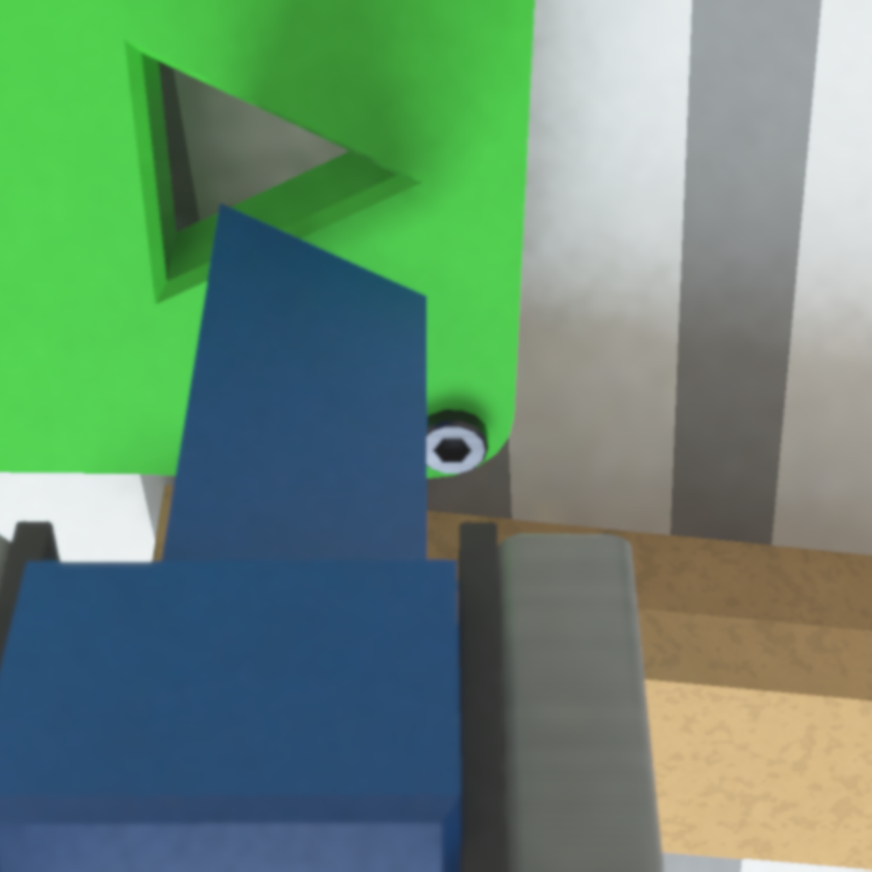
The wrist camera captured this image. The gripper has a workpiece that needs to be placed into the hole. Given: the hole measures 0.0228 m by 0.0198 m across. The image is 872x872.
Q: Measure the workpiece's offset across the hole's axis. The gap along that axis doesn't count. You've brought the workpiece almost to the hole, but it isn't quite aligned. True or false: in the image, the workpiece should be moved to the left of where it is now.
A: True

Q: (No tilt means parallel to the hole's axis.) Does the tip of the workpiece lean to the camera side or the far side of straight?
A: It leans to the far side, by 2°.

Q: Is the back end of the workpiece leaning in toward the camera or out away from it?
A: toward

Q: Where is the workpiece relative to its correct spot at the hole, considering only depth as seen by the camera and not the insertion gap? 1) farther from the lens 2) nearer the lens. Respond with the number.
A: 1
